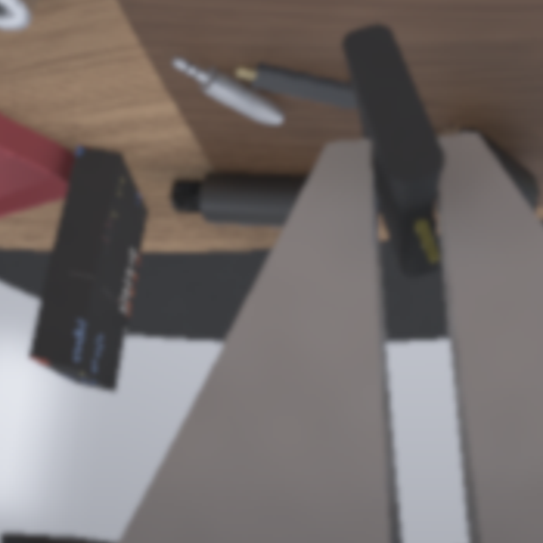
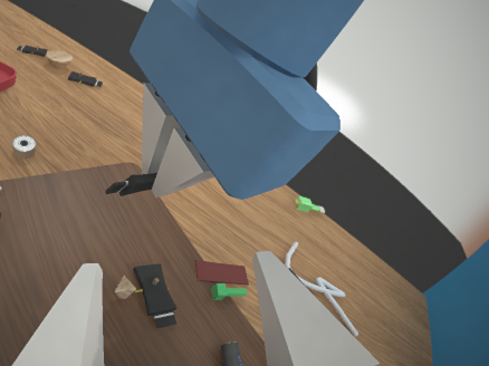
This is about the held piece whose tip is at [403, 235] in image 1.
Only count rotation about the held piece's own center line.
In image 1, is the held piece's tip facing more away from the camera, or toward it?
away
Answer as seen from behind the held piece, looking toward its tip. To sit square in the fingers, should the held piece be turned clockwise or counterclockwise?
clockwise
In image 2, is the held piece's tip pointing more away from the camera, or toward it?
toward
